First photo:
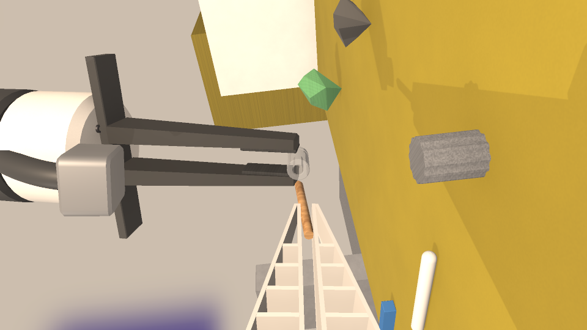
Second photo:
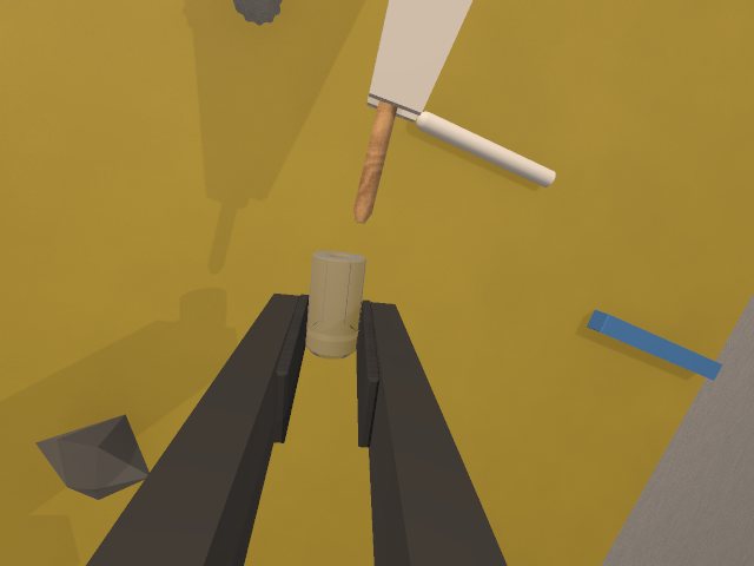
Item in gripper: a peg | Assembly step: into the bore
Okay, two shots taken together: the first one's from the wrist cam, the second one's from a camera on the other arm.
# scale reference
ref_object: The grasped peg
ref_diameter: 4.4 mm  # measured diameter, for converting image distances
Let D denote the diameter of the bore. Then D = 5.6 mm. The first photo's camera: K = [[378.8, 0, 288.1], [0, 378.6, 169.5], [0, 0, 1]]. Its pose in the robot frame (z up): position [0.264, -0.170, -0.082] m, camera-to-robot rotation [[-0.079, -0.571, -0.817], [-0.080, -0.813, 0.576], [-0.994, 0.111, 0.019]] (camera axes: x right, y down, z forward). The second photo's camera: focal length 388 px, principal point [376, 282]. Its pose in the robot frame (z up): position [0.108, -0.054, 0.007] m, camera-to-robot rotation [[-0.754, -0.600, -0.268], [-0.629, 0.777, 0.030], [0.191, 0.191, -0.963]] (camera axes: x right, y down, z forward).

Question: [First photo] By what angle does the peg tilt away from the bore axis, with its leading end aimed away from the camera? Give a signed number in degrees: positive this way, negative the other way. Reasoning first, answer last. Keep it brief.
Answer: Leading end at [298, 182]
30 mm back along its center line: [305, 215]
If it were straight, that would be at [298, 208]
The difference has a component of 8.0 px away from the camera
At about 1.92 px/mm, that's 8.0 / 1.92 = 4.2 mm
Its back end leans asin(4.2 / 30) = 8° that way, so its leading end points toward the camera
So: -8
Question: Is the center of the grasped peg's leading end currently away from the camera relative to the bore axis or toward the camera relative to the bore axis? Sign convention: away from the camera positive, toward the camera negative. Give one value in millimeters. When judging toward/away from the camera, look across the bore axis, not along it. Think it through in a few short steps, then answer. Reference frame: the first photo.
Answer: The first photo: leading end at [298, 182], bore at [298, 170]
The second photo: leading end at [359, 222], bore at [339, 255]
Let g be the gap along the axis, d the offset away from the first photo's camera, and s the offset to the right in the first photo
s ≈ -0.1 mm
In the first photo it looks 6.6 mm out along the axis: 0.37 g + 0.93 d = 6.6
In the second photo it looks 8.0 mm out along the axis: 0.99 g + 0.15 s = 8.0
Solving: g = 8.1 mm, d = 3.9 mm
So: +3.9
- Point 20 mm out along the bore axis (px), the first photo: [298, 184]
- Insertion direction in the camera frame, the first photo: [0.02, -0.37, 0.93]
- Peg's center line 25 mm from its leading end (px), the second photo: [386, 113]
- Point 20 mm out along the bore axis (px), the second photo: [348, 167]
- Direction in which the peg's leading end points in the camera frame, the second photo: [-0.24, 0.97, 0.10]
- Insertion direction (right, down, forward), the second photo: [-0.11, 0.97, 0.21]
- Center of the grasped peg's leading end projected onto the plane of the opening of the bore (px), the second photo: [356, 257]
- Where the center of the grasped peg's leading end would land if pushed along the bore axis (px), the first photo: [298, 176]
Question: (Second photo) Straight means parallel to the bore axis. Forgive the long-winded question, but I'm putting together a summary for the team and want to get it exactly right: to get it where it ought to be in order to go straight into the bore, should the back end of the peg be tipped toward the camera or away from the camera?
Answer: Toward
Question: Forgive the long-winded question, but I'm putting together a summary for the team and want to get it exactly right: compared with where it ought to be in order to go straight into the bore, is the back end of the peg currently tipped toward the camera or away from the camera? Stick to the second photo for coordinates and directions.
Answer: Away
